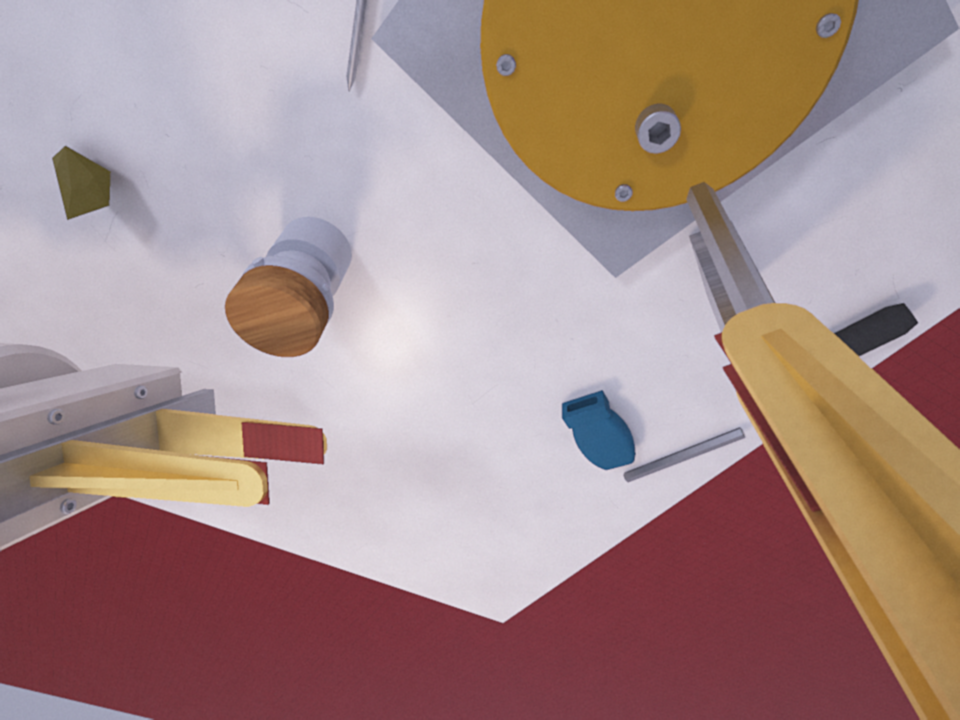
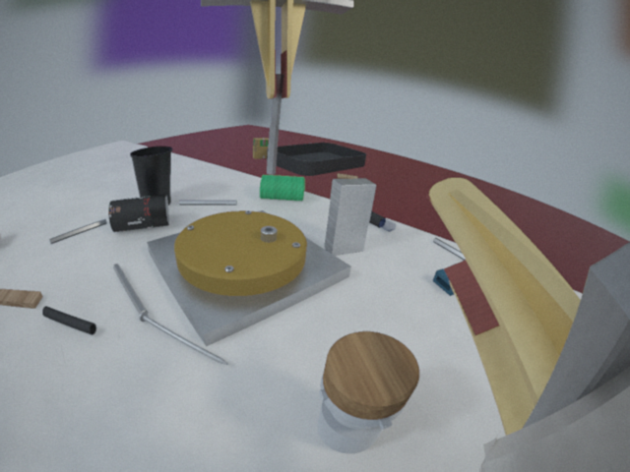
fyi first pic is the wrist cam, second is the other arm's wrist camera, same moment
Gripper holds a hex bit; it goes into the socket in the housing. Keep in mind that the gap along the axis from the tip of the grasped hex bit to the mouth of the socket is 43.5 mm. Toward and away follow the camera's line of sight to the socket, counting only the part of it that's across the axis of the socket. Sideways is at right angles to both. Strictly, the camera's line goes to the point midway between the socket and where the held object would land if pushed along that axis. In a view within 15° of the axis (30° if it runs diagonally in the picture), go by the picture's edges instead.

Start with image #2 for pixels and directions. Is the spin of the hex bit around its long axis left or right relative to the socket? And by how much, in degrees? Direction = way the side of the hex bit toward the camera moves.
Left, 19.9°

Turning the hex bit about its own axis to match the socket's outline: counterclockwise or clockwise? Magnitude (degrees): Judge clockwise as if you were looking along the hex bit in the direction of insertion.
Counterclockwise, 19.9°

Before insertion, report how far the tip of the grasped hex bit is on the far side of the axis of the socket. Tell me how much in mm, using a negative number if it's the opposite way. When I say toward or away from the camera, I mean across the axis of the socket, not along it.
3

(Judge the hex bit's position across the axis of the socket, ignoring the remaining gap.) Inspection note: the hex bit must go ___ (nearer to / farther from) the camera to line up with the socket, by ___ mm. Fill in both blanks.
Nearer to, 3 mm

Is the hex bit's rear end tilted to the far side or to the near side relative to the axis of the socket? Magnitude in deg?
Far side, 0.4°

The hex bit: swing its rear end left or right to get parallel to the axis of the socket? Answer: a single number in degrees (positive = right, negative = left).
-1.1

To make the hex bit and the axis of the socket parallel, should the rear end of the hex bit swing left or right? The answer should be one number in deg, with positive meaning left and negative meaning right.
1.1

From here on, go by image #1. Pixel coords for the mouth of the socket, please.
(659, 133)

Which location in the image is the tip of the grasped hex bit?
(699, 193)

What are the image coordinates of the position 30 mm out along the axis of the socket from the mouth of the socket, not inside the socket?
(677, 173)

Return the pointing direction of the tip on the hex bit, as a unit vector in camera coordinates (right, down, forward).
[0.08, -0.67, 0.74]

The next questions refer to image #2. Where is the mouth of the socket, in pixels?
(268, 229)

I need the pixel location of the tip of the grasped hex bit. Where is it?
(270, 173)

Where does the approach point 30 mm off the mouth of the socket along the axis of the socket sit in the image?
(270, 192)

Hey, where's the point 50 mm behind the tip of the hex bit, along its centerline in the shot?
(276, 103)

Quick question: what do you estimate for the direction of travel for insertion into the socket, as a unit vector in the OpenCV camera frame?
[-0.10, 0.87, 0.48]

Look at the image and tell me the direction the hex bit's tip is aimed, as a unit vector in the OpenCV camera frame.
[-0.11, 0.87, 0.47]

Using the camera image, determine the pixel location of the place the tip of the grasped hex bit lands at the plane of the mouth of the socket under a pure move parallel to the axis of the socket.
(268, 228)

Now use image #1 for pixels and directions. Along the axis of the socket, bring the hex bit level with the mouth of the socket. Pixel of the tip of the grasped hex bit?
(669, 131)

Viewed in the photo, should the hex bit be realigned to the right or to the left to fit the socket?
Left

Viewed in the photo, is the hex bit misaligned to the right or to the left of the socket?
Right
